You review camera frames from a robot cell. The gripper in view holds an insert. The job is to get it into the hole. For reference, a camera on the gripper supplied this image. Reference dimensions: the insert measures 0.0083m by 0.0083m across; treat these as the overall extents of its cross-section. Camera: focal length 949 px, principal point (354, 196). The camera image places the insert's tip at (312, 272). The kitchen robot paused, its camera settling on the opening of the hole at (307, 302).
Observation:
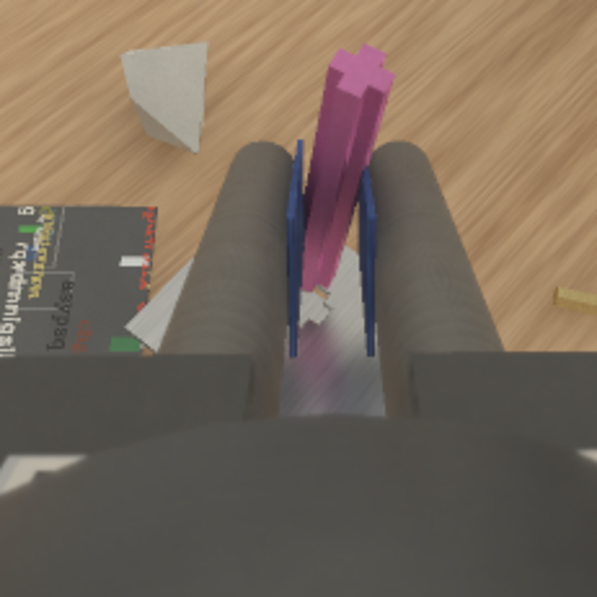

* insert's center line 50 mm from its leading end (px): (345, 137)
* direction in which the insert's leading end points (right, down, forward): [-0.13, 0.47, 0.87]
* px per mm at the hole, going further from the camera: 4.5
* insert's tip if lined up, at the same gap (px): (307, 277)
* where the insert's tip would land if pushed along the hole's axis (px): (312, 297)

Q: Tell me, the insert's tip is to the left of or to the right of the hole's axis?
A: right

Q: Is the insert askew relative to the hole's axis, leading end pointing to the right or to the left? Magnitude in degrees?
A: left, 5°

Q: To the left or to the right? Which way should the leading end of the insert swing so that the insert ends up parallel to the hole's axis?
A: right

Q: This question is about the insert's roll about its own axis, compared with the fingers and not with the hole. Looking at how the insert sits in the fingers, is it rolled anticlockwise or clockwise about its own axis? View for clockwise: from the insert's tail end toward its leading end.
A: clockwise

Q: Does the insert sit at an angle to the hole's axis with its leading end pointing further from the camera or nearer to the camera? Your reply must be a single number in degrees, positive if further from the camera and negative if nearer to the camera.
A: 4

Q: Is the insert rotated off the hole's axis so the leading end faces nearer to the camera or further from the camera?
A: further

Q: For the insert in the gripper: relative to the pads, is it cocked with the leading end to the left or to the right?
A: left

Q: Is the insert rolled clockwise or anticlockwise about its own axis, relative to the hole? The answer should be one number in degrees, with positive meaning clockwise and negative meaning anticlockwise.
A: -12

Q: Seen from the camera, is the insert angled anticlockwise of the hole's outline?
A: Yes

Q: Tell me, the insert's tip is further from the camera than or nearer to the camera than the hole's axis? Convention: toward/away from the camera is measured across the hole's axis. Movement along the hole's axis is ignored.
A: further
